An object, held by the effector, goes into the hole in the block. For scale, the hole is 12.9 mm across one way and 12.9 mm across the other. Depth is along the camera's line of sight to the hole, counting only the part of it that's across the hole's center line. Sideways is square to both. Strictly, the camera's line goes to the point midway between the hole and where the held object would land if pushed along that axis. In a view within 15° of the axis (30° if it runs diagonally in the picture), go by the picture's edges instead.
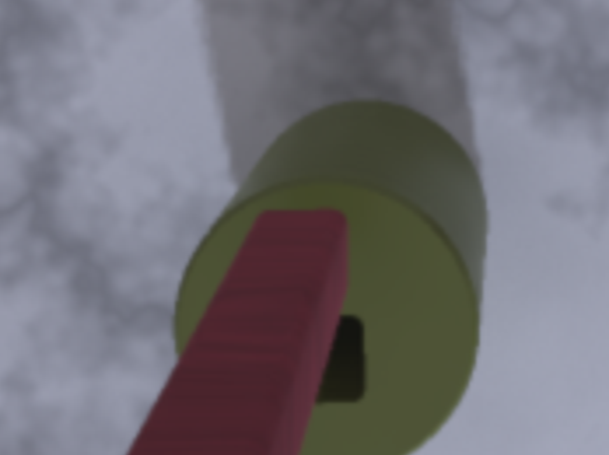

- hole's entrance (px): (320, 359)
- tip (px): (301, 255)
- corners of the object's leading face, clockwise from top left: (254, 209), (347, 208), (347, 300), (255, 301)
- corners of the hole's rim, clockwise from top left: (275, 316), (364, 314), (365, 402), (277, 404)
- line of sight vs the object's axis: 23°
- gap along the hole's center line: 9.9 mm
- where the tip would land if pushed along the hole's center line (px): (313, 228)
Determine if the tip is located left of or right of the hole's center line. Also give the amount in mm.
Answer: 8.1 mm left
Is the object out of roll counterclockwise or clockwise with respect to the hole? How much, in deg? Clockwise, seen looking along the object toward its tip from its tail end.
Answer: 1° clockwise
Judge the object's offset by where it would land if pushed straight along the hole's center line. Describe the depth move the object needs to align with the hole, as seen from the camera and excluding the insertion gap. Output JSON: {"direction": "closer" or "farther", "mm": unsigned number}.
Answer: {"direction": "farther", "mm": 17.3}
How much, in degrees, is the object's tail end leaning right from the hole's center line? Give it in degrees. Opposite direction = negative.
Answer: 1
